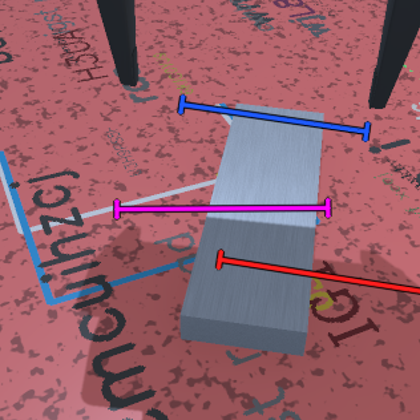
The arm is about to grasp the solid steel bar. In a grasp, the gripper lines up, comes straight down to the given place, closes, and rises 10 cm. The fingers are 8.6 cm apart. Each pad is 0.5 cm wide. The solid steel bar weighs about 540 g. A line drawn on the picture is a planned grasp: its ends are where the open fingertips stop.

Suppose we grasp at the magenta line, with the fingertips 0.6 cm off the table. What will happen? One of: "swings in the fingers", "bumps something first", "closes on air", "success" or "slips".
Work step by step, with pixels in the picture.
Open fingertips: [116, 209] and [328, 207]
Way in: clear.
The fingers overlap it by 0.6 cm from their tips.
Width at the pads: 4.2 cm
Once gripped, the pads press on it about 10° from head-on.
Weight: about 540 g
Center of mass: [264, 207], 0.1 cm horizontally from the middle of where it's gripped
The pads can hold that.
Answer: success
